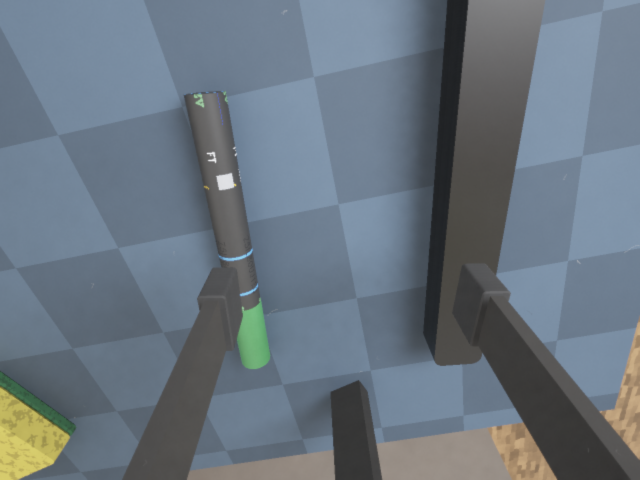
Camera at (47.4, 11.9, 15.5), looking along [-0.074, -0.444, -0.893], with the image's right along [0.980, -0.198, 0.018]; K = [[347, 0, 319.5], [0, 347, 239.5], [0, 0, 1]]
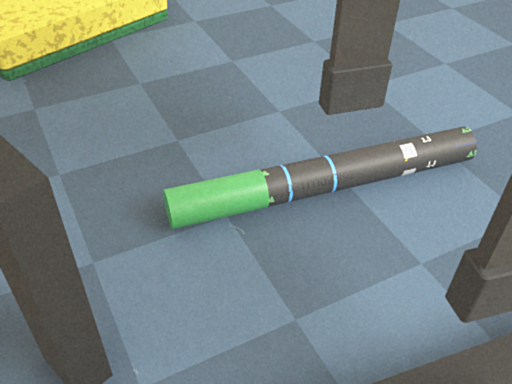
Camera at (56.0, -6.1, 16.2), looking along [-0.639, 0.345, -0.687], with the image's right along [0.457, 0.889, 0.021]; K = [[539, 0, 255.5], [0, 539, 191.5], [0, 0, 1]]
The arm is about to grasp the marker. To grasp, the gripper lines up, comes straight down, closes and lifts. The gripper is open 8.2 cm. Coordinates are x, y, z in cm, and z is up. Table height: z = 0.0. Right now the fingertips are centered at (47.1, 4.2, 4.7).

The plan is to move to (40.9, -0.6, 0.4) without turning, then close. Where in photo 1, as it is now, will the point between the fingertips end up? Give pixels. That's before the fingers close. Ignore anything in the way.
(247, 333)

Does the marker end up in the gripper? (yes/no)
yes
